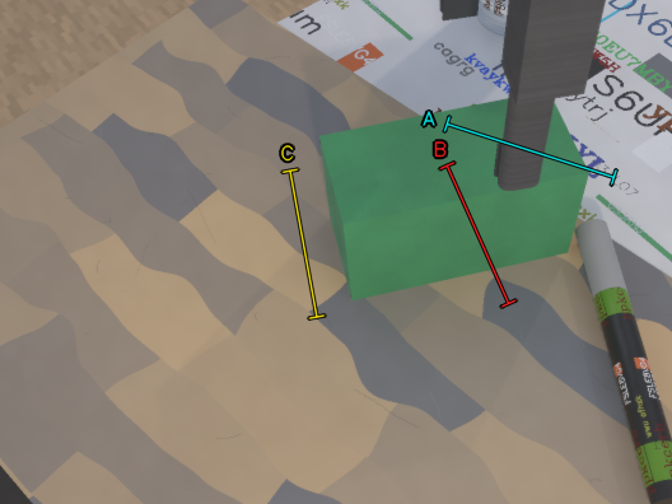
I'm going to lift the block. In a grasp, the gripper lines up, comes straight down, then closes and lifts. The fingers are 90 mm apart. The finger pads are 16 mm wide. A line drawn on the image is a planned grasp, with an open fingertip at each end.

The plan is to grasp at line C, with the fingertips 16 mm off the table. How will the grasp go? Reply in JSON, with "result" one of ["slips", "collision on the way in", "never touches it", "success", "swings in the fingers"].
{"result": "never touches it"}
